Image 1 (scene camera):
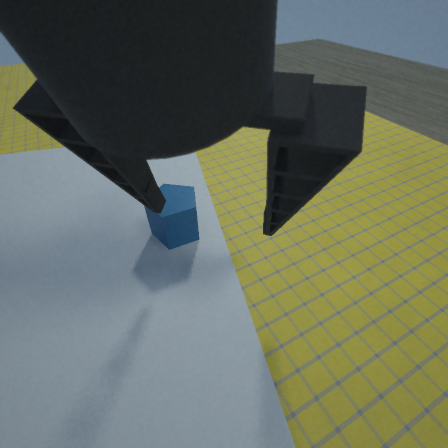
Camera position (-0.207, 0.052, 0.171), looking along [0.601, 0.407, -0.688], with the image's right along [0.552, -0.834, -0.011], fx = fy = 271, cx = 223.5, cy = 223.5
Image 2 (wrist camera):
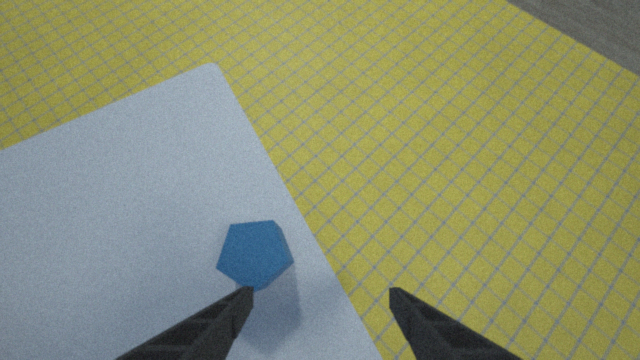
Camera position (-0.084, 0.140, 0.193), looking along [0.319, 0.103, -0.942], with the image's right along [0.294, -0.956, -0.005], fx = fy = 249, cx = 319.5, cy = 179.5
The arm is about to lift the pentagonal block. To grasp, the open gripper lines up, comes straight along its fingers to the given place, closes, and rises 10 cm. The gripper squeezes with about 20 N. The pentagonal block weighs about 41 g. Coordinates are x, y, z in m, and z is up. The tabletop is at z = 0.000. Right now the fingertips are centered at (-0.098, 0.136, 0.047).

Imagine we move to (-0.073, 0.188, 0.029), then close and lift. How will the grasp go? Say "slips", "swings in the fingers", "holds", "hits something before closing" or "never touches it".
holds

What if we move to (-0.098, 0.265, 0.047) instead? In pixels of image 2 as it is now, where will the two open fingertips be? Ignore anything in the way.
(50, 225) and (172, 226)
